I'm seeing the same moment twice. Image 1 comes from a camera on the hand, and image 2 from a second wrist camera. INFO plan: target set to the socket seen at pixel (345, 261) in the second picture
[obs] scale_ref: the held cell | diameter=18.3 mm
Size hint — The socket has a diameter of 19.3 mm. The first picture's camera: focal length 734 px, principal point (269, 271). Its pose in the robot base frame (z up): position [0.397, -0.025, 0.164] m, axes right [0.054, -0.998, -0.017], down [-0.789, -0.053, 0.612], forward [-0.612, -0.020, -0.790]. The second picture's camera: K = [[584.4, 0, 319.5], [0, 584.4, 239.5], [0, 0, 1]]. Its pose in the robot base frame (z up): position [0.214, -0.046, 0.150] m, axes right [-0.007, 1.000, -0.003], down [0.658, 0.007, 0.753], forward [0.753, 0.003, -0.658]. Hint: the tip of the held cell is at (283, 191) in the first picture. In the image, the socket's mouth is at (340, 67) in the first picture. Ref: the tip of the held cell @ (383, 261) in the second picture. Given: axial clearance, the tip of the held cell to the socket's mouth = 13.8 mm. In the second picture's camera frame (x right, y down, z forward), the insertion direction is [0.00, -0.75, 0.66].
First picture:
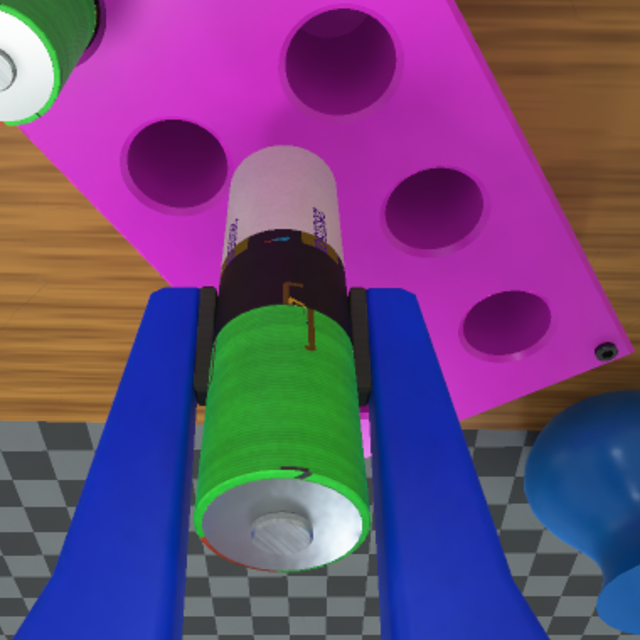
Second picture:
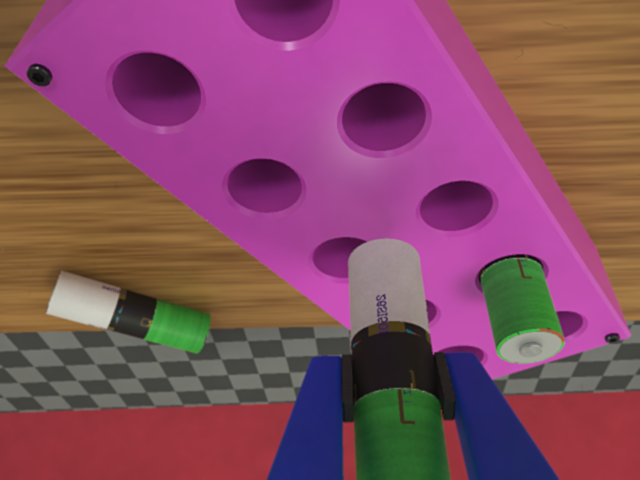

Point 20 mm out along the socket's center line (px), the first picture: (348, 118)
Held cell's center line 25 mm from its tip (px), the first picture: (282, 282)
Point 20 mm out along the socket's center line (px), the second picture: (347, 318)
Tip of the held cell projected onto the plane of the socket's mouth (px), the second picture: (380, 221)
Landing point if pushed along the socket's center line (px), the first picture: (283, 152)

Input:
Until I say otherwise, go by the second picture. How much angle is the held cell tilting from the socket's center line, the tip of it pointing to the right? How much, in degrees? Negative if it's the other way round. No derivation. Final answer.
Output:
0

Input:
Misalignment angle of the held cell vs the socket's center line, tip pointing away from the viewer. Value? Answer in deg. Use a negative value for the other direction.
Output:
0

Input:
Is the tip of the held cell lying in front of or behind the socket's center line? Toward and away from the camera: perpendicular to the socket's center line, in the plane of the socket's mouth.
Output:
In front

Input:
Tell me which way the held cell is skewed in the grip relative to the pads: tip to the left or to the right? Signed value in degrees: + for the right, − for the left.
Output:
0

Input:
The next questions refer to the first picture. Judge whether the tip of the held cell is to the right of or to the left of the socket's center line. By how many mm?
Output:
11.3 mm left
